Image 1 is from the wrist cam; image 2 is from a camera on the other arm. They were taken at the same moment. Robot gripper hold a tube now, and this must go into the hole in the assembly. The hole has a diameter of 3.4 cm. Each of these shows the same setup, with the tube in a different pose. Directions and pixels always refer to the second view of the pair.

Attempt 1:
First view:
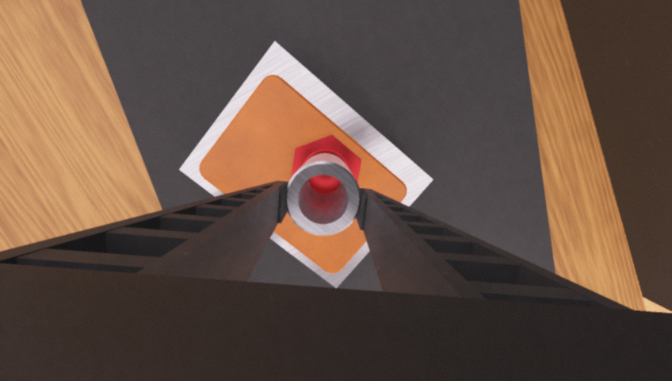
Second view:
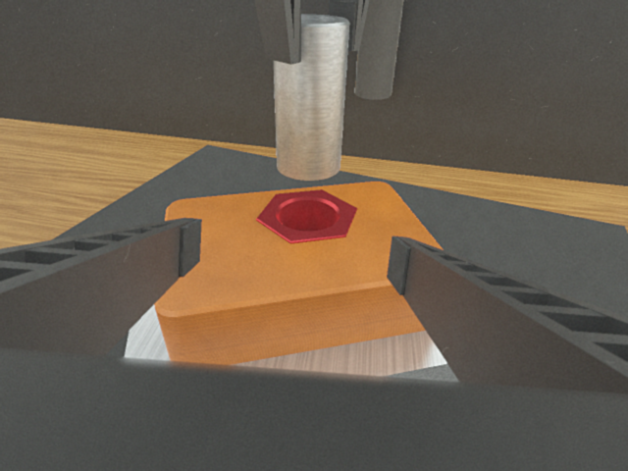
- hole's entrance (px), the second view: [308, 212]

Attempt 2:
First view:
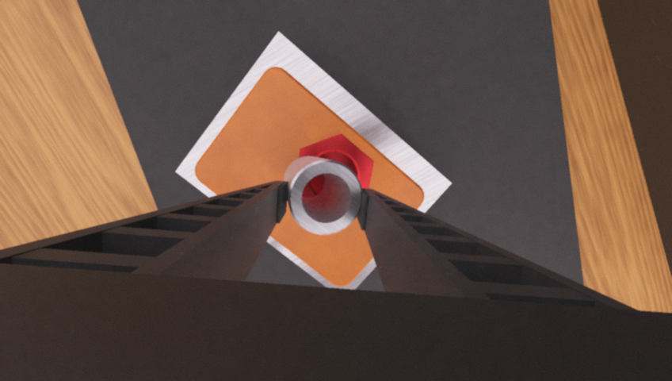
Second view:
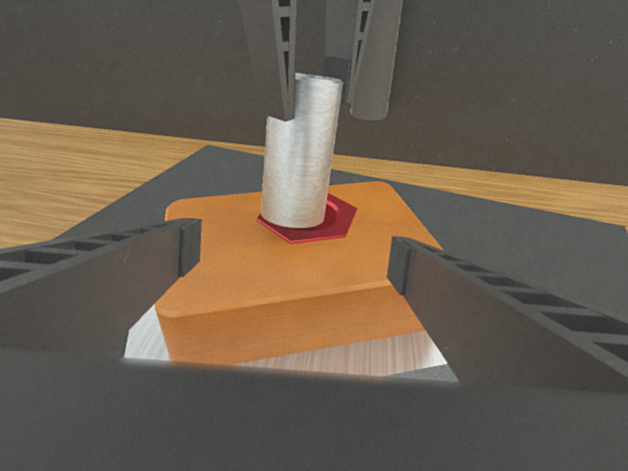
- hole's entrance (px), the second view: [308, 212]
